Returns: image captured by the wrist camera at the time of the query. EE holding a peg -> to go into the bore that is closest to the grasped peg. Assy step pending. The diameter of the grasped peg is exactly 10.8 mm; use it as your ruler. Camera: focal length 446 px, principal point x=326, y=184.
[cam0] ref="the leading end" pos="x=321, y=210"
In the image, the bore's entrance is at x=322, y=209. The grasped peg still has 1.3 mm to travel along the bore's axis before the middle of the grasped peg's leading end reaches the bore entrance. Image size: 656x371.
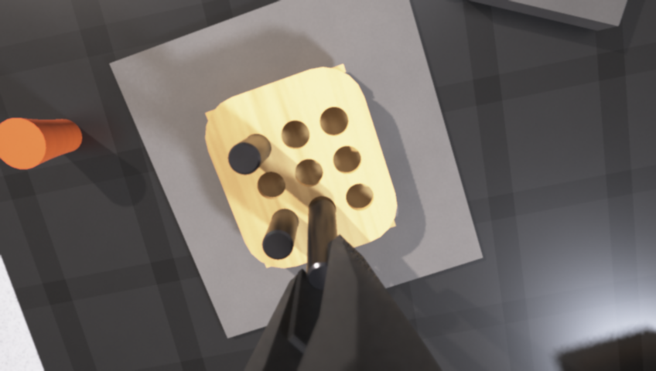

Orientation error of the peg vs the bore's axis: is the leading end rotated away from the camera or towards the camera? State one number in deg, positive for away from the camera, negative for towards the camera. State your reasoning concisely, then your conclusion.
Leading end at x=321, y=210
30 mm back along its center line: x=322, y=255
If it were straight, that would be at x=320, y=234
The difference has a component of 21.8 px away from the camera
At about 2.85 px/mm, that's 21.8 / 2.85 = 7.6 mm
Its back end leans asin(7.6 / 30) = 15° that way, so its leading end points towards the camera
=> -15
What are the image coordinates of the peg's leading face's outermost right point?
x=333, y=210
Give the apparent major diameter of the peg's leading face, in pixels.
23 px
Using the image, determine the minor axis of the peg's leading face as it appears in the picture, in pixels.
20 px
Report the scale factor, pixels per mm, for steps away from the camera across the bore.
2.4
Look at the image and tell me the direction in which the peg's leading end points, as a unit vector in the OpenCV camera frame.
[-0.02, -0.45, 0.89]
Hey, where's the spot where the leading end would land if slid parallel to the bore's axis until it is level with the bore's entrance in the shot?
x=321, y=209
